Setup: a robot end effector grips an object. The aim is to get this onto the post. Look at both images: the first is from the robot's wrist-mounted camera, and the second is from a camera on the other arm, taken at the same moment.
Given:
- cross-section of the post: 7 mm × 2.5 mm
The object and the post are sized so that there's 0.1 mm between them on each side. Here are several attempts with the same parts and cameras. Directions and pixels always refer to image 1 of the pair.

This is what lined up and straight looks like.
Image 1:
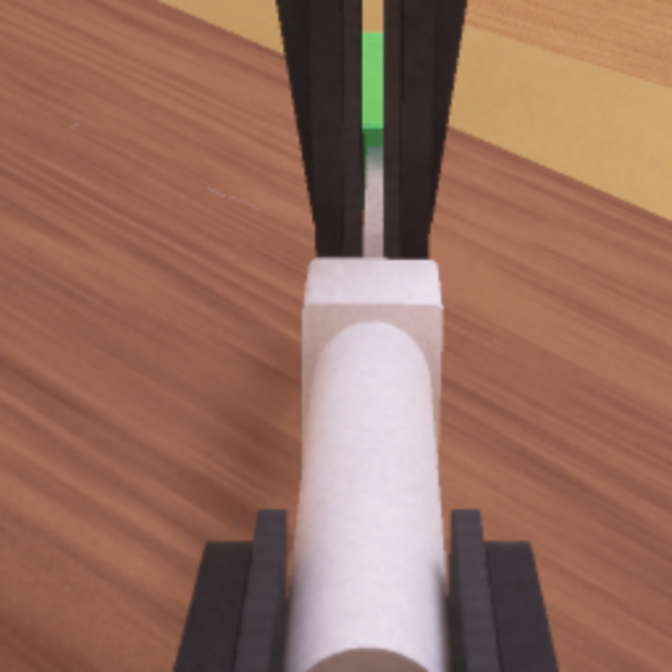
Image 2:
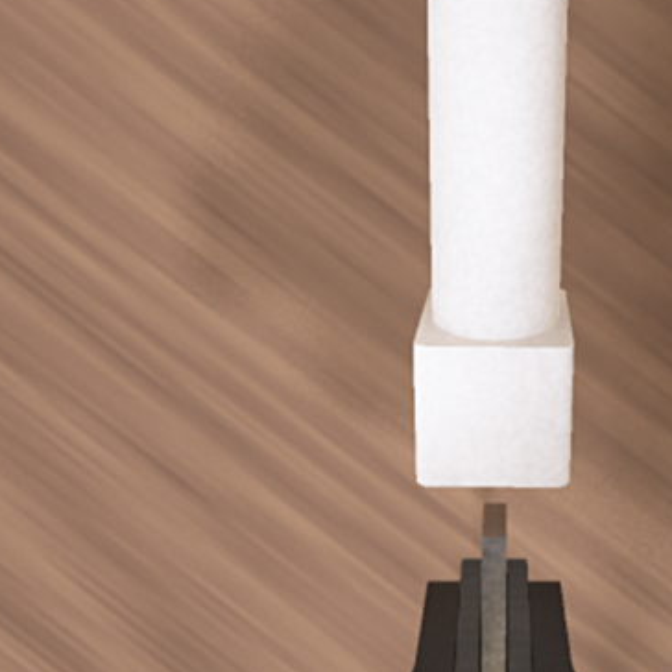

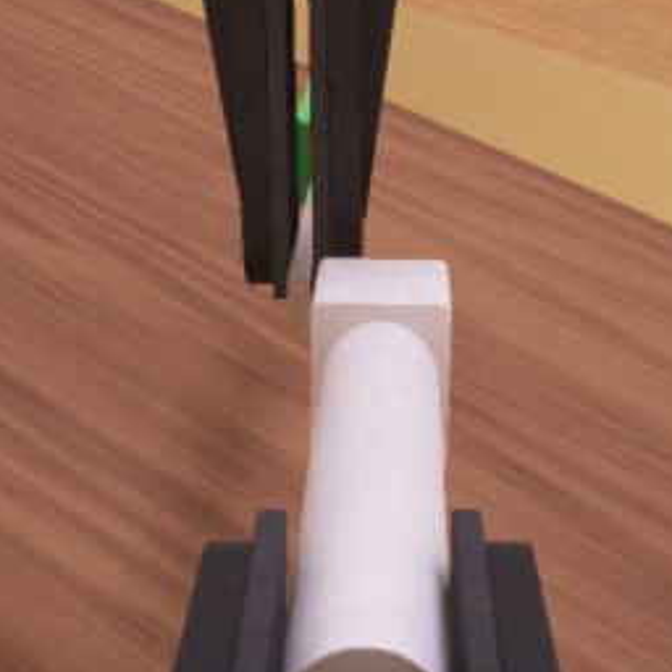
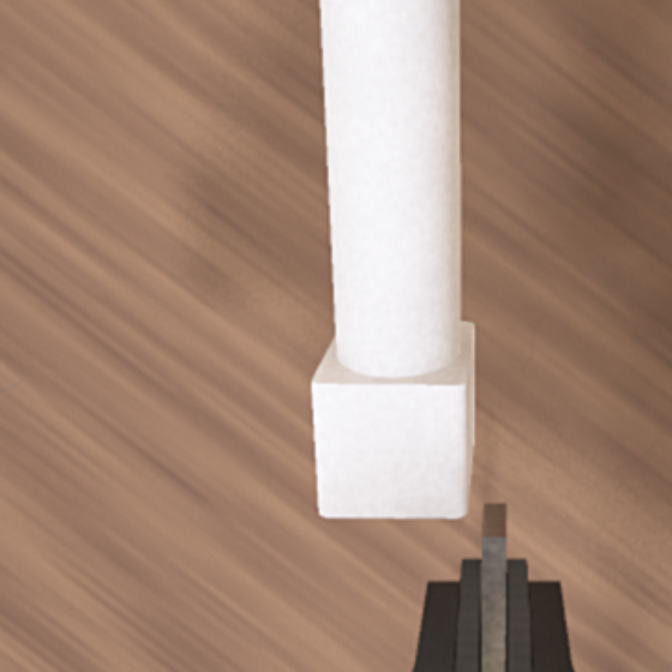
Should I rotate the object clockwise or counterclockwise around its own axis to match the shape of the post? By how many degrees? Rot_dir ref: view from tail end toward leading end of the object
0°

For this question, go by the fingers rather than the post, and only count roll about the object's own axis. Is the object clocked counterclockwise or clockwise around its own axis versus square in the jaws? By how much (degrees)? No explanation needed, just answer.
0°

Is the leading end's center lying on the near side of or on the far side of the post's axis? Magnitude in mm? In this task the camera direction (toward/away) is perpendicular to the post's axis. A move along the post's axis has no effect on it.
0.9 mm to the far side

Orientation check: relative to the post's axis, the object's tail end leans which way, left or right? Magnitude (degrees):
0°

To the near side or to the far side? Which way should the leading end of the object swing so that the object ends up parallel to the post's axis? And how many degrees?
0°
